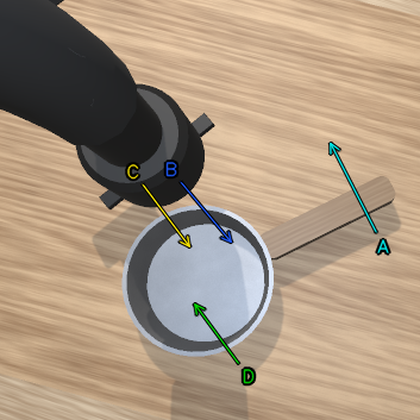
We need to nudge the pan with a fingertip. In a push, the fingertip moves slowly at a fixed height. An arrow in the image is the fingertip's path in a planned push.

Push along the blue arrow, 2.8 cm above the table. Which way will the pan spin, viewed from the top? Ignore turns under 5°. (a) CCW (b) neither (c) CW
c
